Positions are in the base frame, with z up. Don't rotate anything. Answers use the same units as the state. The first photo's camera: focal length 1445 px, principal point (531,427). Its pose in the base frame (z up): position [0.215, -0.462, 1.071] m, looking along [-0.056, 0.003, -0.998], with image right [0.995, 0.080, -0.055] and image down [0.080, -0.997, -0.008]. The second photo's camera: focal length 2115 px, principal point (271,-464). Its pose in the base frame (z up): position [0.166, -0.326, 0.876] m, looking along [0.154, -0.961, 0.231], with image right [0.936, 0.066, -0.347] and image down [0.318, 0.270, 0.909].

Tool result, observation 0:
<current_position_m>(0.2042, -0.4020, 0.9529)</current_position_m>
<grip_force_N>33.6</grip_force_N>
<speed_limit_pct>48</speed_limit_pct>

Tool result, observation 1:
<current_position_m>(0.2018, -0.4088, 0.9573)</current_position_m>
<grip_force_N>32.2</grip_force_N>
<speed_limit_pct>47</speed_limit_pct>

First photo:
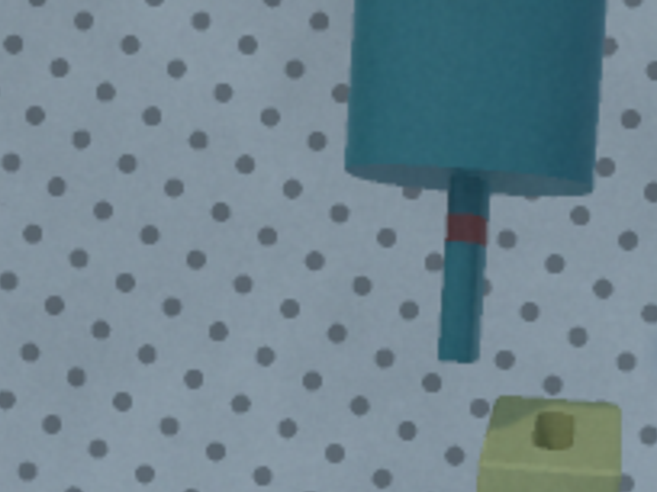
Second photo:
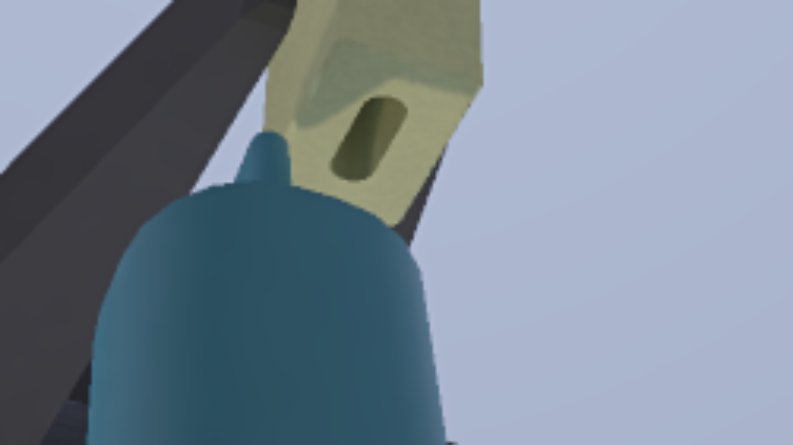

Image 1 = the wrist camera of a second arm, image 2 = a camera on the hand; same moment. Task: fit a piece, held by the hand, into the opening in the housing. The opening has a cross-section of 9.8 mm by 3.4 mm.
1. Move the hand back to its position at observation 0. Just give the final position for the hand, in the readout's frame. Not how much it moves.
(0.2042, -0.4020, 0.9529)
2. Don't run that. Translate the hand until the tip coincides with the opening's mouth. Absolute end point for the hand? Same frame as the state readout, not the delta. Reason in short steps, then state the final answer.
Now at (0.2018, -0.4088, 0.9573)
Move by (0.0082, -0.0051, -0.0029)
x: 0.2018 + 0.0082 = 0.2100
y: -0.4088 - 0.0051 = -0.4139
z: 0.9573 - 0.0029 = 0.9544
=> (0.2100, -0.4139, 0.9544)
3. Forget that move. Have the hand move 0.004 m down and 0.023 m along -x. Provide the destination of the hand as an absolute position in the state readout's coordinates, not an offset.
(0.1788, -0.4088, 0.9533)
